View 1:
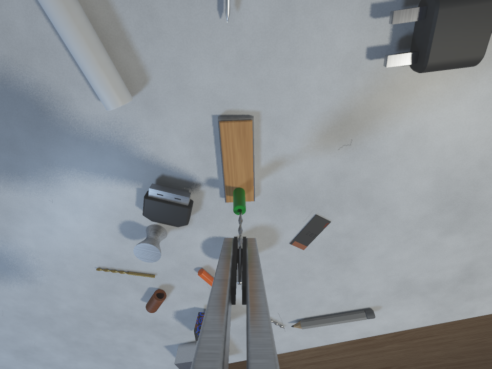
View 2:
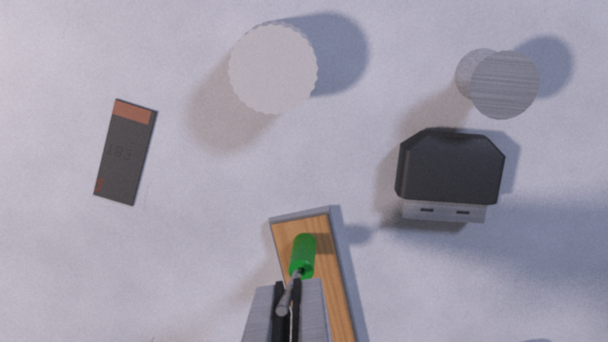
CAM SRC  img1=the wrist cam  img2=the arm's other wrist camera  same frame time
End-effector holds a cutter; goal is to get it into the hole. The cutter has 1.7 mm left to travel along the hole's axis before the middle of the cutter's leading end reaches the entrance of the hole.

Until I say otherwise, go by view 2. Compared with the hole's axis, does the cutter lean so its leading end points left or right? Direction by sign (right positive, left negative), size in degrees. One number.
3
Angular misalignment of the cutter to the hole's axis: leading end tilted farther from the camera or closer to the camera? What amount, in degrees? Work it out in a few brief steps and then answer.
If it were straight, the cutter would be seen about 29° from end-on
It's seen about 13° from end-on
Its rear end leans 29 - 13 = 16° closer to the camera, so its leading end points farther from the camera
=> farther, 16°
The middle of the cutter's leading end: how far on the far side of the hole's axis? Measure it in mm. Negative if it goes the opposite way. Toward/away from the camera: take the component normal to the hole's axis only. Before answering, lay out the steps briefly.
View 2: leading end at (298, 272), hole at (301, 271)
View 1: leading end at (240, 213), hole at (239, 210)
Let g be the gap along the axis, d the offset away from view 2's camera, and s the offset to the right in view 2
s ≈ -1.0 mm
In view 2 it looks 0.3 mm out along the axis: 0.48 g + 0.88 d = 0.3
In view 1 it looks 1.7 mm out along the axis: 0.62 g - 0.75 d - 0.25 s = 1.7
Solving: g = 1.7 mm, d = -0.6 mm
=> -0.6
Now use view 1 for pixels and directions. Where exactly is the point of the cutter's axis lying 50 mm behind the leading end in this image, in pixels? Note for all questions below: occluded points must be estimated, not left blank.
(239, 281)
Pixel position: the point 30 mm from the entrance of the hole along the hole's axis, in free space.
(240, 239)
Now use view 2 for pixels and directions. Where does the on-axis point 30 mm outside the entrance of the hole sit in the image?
(294, 317)
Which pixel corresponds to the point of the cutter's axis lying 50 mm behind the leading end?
(282, 309)
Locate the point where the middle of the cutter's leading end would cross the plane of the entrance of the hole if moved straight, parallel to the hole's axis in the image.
(298, 270)
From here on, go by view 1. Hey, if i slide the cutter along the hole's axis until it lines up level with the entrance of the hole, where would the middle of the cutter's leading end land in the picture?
(240, 211)
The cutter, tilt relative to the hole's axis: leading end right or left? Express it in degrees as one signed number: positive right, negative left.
2
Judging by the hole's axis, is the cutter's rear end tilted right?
no
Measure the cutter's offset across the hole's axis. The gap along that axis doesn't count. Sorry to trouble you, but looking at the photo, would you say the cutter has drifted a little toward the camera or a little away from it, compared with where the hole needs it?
away
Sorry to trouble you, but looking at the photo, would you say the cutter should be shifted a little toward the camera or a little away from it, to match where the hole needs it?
toward
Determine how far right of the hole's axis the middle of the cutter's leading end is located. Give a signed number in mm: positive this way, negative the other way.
0.8
